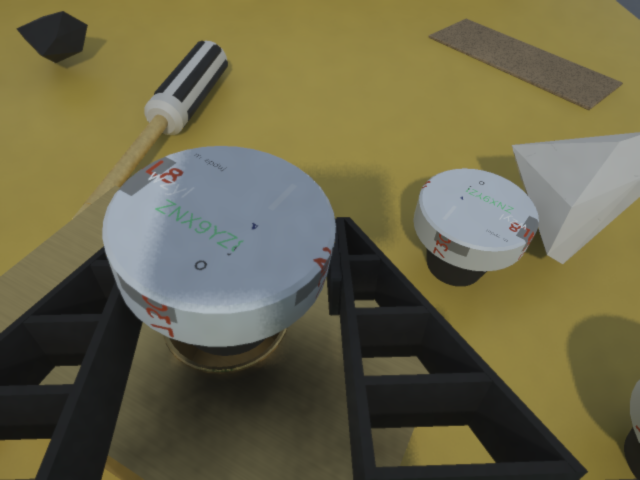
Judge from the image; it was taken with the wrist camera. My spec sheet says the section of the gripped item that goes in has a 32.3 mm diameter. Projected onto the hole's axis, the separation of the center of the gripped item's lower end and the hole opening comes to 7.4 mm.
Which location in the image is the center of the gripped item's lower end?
(228, 312)
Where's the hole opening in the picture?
(226, 312)
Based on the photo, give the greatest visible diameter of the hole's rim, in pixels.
121 px
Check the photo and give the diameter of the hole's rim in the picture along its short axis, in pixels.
98 px
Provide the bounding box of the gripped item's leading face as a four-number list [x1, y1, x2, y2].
[179, 275, 275, 355]
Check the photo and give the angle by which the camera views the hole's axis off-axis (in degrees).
34 degrees
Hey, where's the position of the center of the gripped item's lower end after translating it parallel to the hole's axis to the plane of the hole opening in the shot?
(231, 327)
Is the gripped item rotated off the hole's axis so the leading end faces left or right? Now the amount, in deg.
left, 5 degrees
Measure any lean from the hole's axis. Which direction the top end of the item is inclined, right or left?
It is inclined to the right.
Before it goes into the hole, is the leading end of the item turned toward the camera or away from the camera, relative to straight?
away
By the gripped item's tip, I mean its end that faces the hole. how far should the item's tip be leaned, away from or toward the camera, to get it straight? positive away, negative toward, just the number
-2°
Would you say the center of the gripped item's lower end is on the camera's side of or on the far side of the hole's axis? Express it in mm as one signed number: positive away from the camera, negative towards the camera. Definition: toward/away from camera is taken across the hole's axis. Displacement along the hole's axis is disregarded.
-5
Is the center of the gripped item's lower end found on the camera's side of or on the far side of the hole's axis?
camera's side
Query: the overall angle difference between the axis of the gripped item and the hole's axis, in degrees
5 degrees
